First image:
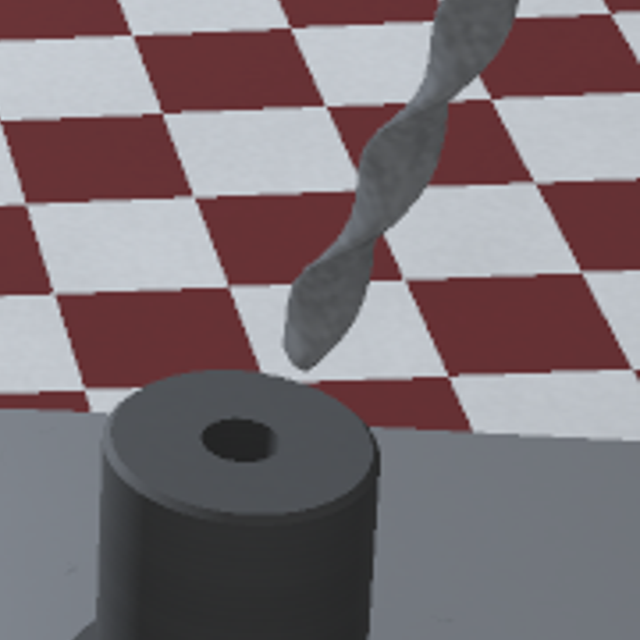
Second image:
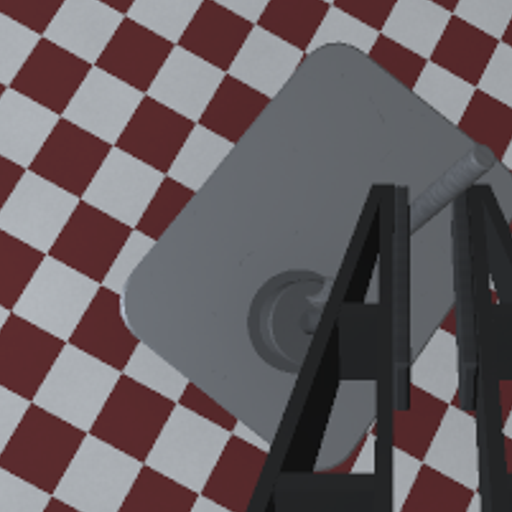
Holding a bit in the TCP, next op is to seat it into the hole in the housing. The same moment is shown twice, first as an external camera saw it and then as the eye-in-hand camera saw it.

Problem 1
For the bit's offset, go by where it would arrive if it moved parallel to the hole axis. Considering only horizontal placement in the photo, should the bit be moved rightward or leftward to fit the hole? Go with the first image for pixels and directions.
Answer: It should be moved leftward.

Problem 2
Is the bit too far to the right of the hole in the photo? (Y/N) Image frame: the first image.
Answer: Y

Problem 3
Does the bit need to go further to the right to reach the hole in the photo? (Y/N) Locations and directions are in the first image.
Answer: N

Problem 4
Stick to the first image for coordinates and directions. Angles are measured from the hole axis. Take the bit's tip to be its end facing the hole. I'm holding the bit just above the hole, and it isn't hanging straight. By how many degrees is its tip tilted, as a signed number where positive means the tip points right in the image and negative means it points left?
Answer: -20°

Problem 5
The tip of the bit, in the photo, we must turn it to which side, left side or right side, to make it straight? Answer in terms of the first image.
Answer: right

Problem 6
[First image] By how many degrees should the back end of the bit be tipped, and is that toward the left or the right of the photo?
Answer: 20°, toward the left.

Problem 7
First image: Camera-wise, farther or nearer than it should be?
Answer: Farther

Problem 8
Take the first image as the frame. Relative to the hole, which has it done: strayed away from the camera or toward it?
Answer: away
